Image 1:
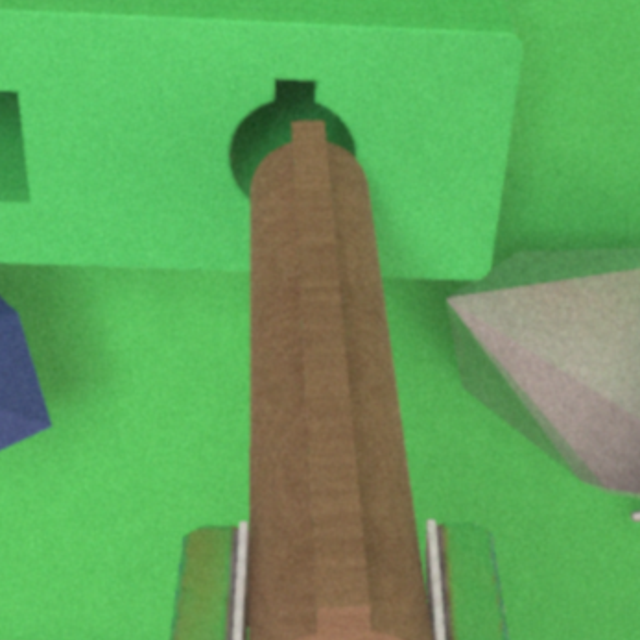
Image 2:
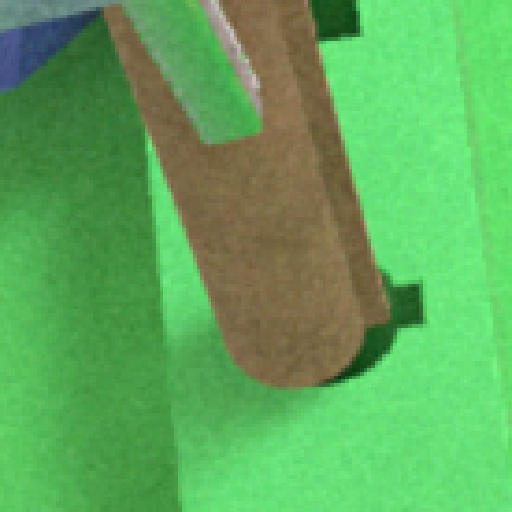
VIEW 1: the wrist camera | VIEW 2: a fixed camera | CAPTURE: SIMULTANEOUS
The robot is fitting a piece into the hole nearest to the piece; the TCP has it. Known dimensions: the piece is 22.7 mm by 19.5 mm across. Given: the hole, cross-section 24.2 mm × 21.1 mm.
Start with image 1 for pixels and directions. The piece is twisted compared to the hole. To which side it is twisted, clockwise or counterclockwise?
Counterclockwise

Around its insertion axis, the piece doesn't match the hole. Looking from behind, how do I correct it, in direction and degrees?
Clockwise by 4°

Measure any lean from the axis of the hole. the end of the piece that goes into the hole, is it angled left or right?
left

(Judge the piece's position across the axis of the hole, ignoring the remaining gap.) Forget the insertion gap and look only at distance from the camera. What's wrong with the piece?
Too far from the camera.

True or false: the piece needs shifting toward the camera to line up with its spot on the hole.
True
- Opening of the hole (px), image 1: [292, 160]
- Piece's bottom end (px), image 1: [309, 194]
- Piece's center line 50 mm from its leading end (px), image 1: [322, 375]
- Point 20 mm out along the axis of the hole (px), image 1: [291, 221]
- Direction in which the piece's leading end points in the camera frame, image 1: [-0.05, -0.64, 0.76]
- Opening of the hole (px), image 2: [323, 315]
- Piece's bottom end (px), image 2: [293, 323]
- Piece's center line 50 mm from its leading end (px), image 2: [240, 156]
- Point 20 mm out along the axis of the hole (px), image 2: [304, 248]
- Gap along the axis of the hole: 5 mm
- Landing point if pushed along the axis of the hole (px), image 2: [298, 338]
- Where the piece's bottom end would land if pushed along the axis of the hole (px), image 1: [309, 181]

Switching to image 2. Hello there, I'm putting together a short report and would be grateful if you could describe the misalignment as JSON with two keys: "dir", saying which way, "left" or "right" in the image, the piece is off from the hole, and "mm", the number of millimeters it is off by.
{"dir": "left", "mm": 4}

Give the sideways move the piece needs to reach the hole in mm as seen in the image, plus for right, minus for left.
+4 mm
